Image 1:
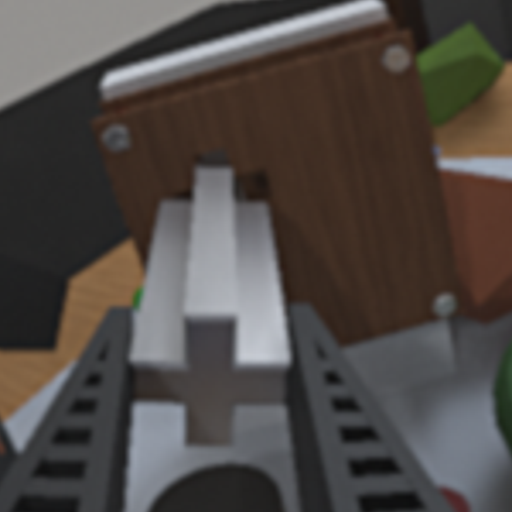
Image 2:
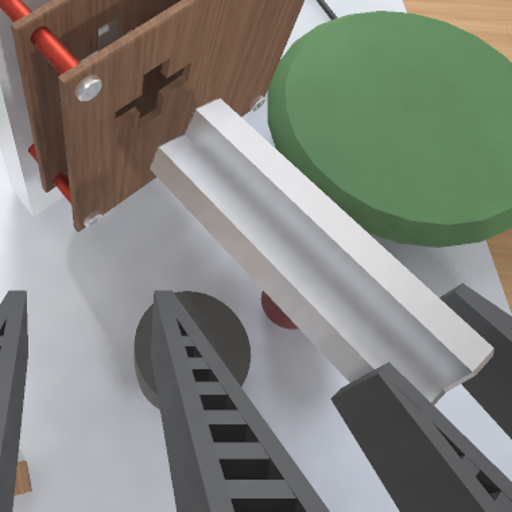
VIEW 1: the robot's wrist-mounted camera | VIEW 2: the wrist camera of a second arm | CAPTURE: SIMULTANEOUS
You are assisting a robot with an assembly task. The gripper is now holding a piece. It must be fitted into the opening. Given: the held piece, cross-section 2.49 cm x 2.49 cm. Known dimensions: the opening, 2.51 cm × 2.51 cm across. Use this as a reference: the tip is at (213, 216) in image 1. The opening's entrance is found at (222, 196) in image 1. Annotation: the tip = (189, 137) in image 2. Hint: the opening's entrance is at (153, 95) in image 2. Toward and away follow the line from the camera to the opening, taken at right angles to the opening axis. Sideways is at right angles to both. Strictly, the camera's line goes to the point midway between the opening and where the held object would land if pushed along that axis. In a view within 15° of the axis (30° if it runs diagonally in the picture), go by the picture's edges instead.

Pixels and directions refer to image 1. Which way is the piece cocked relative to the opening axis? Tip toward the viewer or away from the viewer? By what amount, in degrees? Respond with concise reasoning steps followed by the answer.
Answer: If it were straight, the piece would be seen about 24° from end-on
It's seen about 21° from end-on
Its rear end leans 24 - 21 = 3° toward the viewer, so its tip points away from the viewer
=> 3° away
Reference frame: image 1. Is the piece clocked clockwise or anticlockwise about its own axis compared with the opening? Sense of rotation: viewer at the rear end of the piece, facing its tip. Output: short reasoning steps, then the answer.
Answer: Across its tip, its midline runs from (165, 215) to (262, 216)
Matched to the opening, that would run from (167, 228) to (260, 203)
So it's rolled about 17° clockwise
=> clockwise
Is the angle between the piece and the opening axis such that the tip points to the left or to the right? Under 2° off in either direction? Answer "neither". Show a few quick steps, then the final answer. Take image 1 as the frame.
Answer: Tip at (213, 216)
50 mm back along its center line: (211, 316)
If it were straight, that would be at (217, 329)
The difference has a component of 5.7 px to the left
At about 5.51 px/mm, that's 5.7 / 5.51 = 1.0 mm
Its rear end leans asin(1.0 / 50) = 1° that way, so its tip points to the right
=> neither
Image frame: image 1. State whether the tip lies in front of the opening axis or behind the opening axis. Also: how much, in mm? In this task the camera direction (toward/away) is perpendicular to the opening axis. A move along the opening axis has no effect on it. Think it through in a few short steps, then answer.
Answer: Image 1: tip at (213, 216), opening at (222, 196)
Image 2: tip at (189, 137), opening at (153, 95)
Let g be the gap along the axis, d the offset away from image 1's camera, and s the offset to the right in image 1
s ≈ -2.4 mm
In image 1 it looks 4.7 mm out along the axis: 0.39 g + 0.92 d + 0.01 s = 4.7
In image 2 it looks 13.6 mm out along the axis: 0.92 g + 0.3 d + 0.25 s = 13.6
Solving: g = 16.0 mm, d = -1.6 mm
=> 1.6 mm in front
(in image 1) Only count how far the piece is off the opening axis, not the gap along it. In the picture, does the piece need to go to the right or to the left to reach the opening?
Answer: It needs to go to the right.
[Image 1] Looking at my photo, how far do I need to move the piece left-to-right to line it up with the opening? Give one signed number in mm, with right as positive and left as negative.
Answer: +2.4 mm
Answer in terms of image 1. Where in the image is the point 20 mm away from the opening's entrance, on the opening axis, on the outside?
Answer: (224, 229)
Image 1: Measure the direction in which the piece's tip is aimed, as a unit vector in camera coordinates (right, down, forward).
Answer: [0.03, -0.27, 0.96]
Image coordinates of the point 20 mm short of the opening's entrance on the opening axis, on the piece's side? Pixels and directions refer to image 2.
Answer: (205, 148)
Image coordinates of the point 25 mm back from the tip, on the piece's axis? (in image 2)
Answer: (263, 210)
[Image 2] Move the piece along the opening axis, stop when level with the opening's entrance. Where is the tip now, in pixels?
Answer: (147, 95)
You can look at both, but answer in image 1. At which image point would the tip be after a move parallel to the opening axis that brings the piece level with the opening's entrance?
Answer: (212, 190)
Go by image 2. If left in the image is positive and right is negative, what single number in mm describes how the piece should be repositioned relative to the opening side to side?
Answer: -0.9 mm
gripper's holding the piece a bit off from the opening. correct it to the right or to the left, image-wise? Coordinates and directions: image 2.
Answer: to the right
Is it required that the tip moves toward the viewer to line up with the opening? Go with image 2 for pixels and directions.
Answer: no
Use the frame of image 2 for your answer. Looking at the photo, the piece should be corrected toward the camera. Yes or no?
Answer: No
